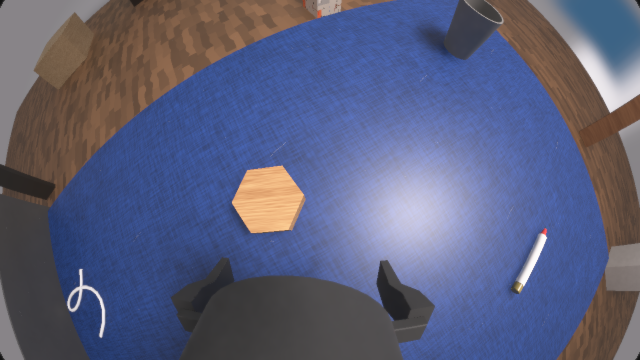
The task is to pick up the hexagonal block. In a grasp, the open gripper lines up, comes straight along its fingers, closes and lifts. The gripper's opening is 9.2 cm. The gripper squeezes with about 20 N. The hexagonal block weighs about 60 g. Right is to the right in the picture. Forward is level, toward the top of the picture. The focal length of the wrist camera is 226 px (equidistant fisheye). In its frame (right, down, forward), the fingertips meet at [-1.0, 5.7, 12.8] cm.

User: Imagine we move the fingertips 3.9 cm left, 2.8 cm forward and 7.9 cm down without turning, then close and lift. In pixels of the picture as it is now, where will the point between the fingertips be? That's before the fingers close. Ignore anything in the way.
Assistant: [269, 230]

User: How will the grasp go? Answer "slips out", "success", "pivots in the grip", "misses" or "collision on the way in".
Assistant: slips out

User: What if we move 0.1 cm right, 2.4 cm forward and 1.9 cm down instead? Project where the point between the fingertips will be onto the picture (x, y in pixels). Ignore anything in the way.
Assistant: [306, 236]

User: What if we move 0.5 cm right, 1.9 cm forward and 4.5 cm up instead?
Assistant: [308, 248]

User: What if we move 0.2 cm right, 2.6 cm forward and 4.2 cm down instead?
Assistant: [309, 232]

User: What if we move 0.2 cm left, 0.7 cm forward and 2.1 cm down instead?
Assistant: [302, 259]
